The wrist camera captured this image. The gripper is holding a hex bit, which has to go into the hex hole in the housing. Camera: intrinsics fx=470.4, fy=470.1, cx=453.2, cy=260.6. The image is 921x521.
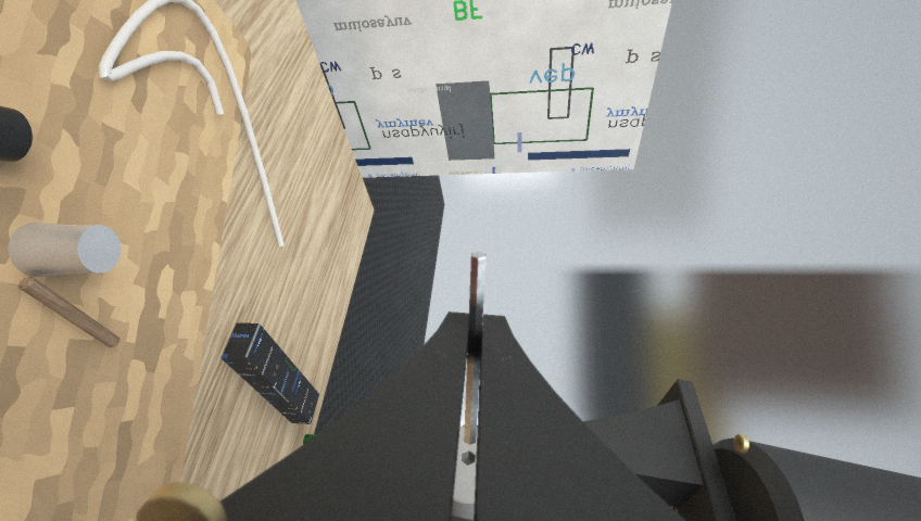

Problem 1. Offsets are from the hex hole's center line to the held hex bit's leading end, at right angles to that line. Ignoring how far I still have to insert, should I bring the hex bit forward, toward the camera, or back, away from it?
I should bring it back.
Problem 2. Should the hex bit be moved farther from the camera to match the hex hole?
Yes
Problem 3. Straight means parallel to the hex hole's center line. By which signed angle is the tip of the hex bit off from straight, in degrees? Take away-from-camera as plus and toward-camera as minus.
-10°
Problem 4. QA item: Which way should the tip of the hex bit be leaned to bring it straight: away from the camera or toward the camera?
The tip should be leaned 10° away from the camera.
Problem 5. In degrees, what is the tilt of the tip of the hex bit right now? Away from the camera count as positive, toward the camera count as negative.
-10°
